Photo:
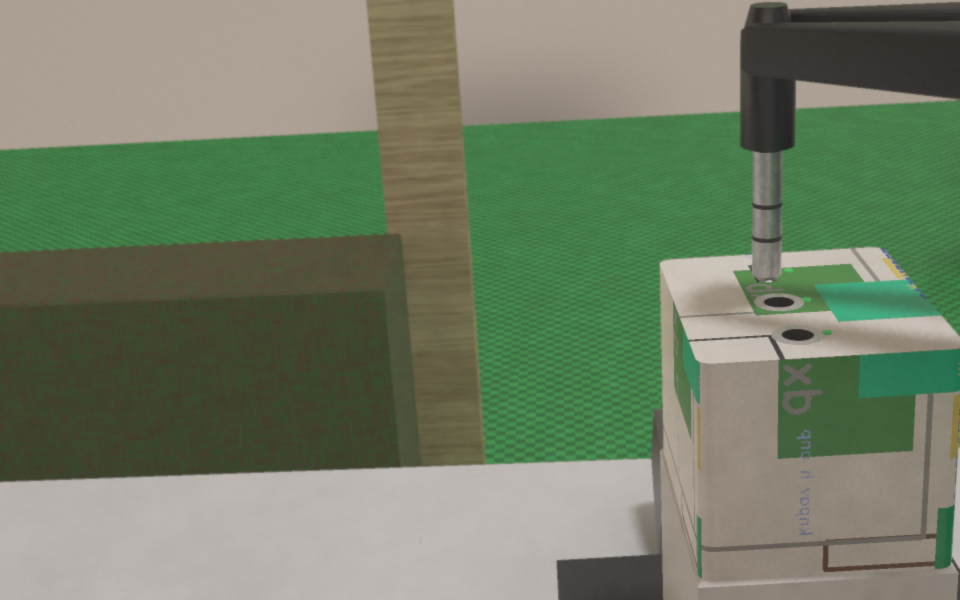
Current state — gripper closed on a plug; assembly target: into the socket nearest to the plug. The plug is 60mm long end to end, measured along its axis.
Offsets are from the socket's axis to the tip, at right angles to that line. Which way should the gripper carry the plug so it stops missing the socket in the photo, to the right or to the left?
It should carry it to the right.
